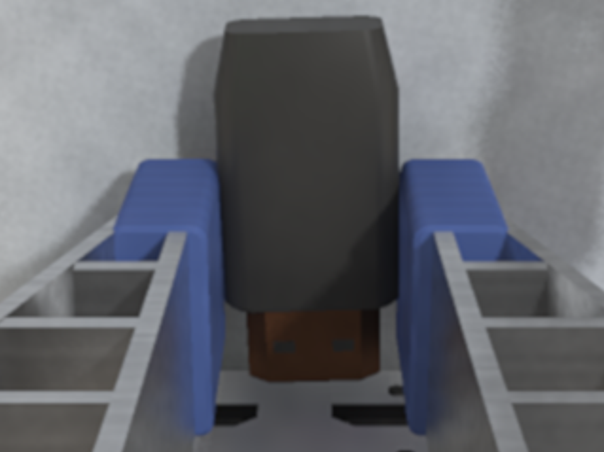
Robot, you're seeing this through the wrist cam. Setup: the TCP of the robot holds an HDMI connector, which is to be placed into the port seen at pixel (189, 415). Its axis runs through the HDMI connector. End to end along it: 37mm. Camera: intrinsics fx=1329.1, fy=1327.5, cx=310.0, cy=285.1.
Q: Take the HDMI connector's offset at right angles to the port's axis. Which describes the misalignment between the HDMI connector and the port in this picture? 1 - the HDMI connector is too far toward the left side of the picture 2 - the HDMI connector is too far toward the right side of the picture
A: 2

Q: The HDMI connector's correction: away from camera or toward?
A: Toward the camera.

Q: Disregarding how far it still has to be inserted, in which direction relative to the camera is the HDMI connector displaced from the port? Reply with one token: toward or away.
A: away

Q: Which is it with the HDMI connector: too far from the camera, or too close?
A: Too far from the camera, 1.8 mm.

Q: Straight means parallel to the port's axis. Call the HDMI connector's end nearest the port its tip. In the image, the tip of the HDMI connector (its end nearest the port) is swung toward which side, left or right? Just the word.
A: right

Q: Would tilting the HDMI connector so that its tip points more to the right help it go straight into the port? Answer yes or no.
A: no
